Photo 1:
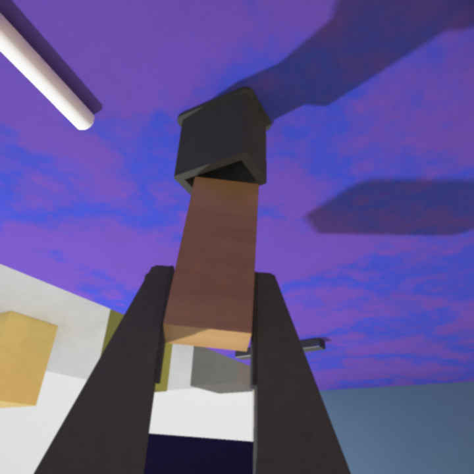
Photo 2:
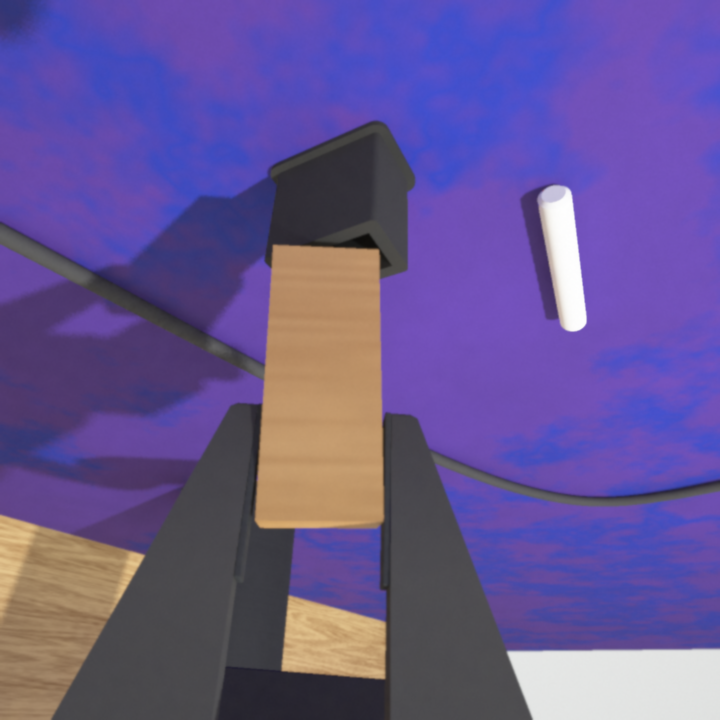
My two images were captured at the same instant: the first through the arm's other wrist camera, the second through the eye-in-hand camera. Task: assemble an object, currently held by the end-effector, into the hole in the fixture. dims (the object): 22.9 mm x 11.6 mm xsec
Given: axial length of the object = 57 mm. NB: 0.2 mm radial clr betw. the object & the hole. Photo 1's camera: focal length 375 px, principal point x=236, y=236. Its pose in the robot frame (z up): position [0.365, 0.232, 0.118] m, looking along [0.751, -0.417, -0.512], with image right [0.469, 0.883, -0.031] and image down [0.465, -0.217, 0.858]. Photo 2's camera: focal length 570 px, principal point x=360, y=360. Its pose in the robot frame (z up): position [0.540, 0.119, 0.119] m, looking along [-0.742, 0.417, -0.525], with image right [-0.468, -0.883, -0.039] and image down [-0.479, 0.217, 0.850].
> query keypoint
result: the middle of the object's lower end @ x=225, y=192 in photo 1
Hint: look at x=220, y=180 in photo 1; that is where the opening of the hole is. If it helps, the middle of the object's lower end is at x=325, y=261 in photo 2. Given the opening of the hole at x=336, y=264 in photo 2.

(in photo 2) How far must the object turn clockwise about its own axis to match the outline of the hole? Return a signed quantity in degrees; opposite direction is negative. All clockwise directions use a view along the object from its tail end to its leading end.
-33
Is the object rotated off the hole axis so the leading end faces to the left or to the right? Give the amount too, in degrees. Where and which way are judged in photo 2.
left, 3°
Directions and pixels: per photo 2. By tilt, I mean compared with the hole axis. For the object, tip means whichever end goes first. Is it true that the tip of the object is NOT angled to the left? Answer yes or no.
no
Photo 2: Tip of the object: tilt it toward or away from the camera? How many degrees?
Away, 9°
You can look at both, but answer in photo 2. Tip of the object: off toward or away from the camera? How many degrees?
Toward, 9°
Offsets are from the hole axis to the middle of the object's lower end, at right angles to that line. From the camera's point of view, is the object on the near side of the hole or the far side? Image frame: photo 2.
The near side.
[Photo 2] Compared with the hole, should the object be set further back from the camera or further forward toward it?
Further back
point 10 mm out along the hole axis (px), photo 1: x=218, y=202
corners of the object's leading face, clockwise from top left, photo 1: x=195, y=176, x=259, y=184, x=254, y=206, x=194, y=199
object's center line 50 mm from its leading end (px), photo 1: x=210, y=314
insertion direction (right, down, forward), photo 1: [0.03, -0.86, 0.51]
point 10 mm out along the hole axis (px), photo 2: x=333, y=298
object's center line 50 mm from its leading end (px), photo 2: x=320, y=485
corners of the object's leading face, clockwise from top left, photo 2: x=273, y=245, x=379, y=249, x=373, y=277, x=276, y=273
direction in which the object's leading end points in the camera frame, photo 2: [0.00, -0.92, 0.38]
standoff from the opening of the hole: 2.5 mm
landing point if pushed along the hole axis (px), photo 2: x=326, y=253
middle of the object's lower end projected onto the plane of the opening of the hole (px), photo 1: x=226, y=186
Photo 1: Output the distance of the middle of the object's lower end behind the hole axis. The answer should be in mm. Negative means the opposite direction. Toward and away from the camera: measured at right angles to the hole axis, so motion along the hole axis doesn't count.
3.6
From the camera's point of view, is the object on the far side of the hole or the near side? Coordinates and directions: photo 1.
The far side
